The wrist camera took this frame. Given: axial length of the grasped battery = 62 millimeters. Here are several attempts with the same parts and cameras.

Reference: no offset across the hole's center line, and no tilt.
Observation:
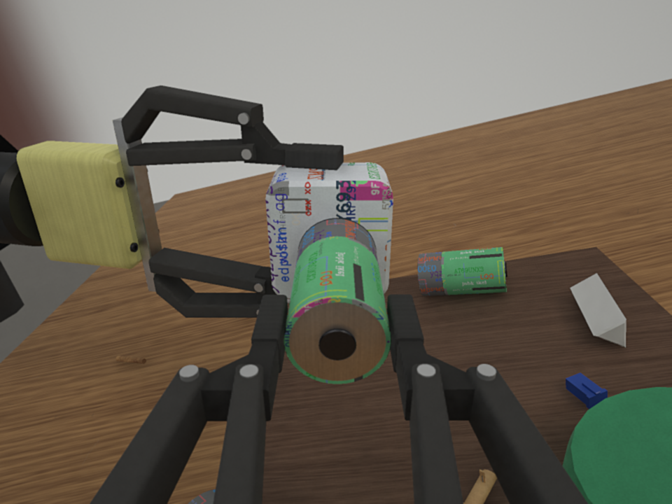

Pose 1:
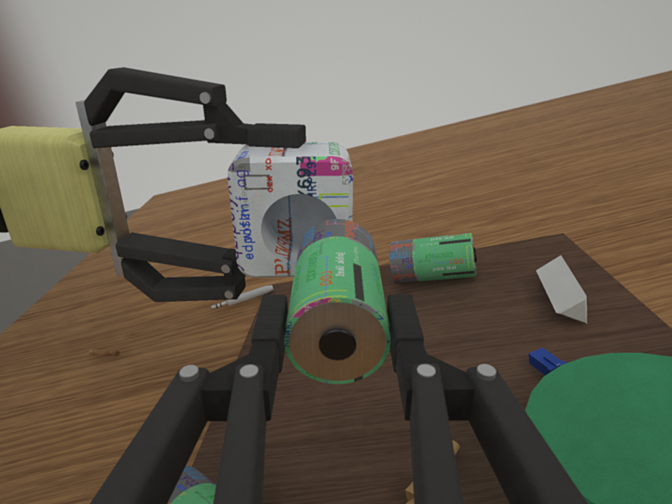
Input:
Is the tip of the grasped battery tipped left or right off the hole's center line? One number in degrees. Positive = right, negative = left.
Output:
2.0

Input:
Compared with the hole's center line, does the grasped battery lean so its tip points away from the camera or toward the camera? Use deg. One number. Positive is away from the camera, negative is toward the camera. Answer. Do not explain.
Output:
-0.6
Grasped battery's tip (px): (337, 254)
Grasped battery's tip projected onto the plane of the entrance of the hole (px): (336, 246)
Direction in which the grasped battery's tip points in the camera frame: [0.00, -0.44, 0.90]
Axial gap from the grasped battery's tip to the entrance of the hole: 8.2 mm

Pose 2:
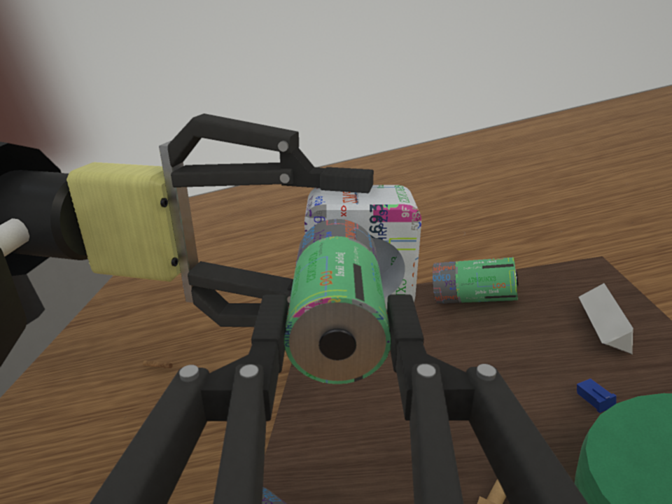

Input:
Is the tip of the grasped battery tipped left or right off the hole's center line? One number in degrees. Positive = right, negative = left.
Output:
0.0

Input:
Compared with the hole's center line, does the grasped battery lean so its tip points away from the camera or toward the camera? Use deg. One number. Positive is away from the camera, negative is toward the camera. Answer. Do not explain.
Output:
0.0
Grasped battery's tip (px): (337, 254)
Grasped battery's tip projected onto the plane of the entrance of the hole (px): (337, 242)
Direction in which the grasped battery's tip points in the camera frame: [0.00, -0.44, 0.90]
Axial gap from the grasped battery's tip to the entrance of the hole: 11.9 mm

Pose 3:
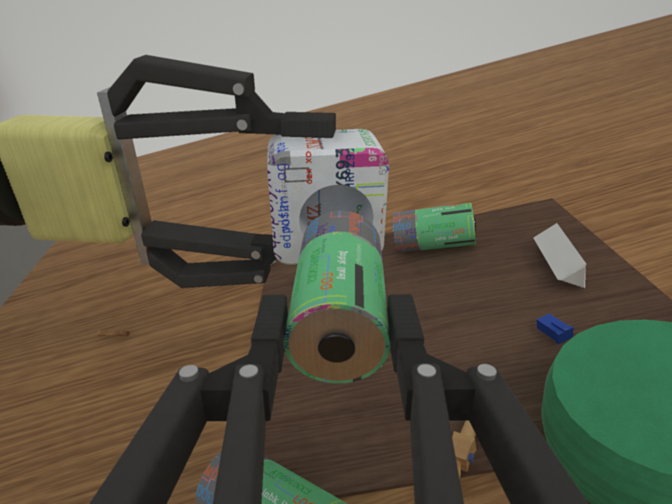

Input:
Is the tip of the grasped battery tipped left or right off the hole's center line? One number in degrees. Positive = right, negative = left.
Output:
8.6
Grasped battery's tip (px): (341, 245)
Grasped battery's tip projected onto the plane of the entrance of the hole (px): (336, 226)
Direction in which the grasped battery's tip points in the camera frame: [0.03, -0.52, 0.85]
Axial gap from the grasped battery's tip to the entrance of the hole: 16.9 mm

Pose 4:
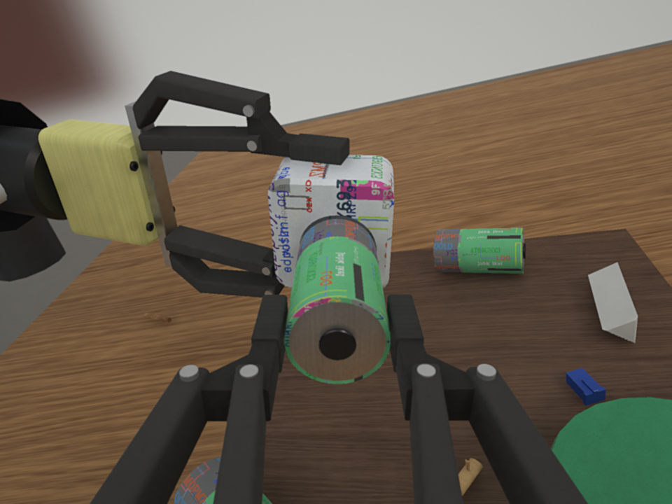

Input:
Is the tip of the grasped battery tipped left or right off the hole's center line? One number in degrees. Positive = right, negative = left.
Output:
-4.1

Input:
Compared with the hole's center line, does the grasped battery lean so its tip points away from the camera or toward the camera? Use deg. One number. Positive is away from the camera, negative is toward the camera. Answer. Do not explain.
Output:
7.5
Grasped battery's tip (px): (337, 254)
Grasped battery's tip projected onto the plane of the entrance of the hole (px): (338, 249)
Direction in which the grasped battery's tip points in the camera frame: [0.00, -0.44, 0.90]
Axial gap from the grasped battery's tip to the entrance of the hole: 4.1 mm

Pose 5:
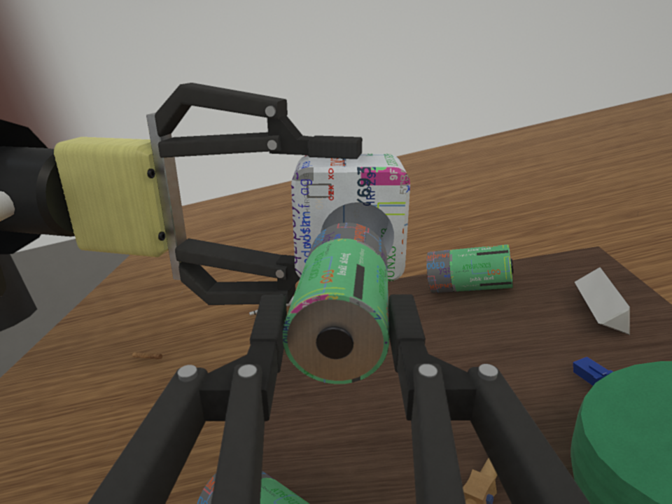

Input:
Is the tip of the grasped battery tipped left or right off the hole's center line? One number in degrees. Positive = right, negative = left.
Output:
5.2

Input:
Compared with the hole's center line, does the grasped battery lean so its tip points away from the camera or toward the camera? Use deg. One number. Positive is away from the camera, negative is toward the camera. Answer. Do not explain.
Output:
0.5
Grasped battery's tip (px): (348, 258)
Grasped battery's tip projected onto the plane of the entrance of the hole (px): (347, 244)
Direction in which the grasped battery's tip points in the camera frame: [0.09, -0.40, 0.91]
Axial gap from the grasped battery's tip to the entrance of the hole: 15.2 mm

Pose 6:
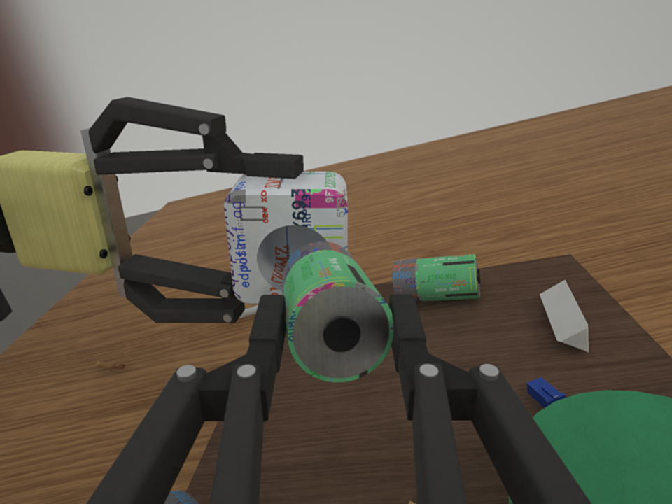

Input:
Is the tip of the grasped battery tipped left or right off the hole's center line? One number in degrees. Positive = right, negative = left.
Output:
-6.0

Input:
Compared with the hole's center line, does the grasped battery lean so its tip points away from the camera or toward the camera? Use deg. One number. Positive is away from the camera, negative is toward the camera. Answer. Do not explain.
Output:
13.5
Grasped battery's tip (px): (321, 278)
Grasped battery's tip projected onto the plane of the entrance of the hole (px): (321, 272)
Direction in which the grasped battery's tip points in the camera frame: [-0.13, -0.22, 0.97]
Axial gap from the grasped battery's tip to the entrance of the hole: 5.9 mm

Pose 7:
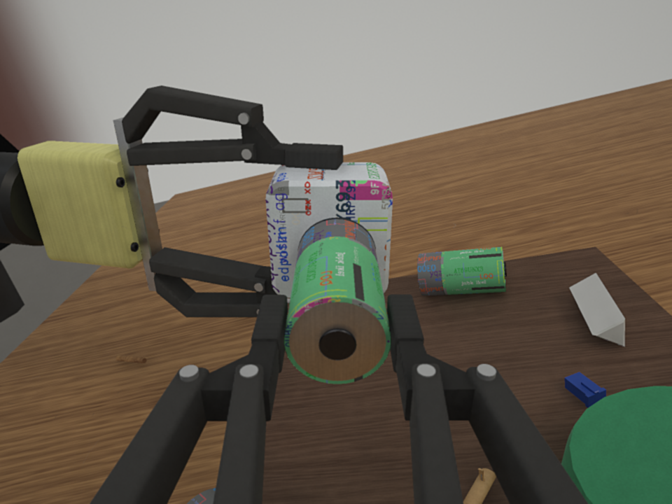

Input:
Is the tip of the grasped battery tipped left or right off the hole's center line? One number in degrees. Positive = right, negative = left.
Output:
-0.1

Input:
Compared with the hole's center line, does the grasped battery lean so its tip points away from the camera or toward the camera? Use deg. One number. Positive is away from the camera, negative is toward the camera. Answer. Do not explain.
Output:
0.2
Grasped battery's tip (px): (336, 254)
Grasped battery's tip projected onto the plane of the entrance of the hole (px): (336, 253)
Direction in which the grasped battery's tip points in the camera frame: [0.00, -0.44, 0.90]
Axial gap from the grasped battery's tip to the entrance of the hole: 1.0 mm
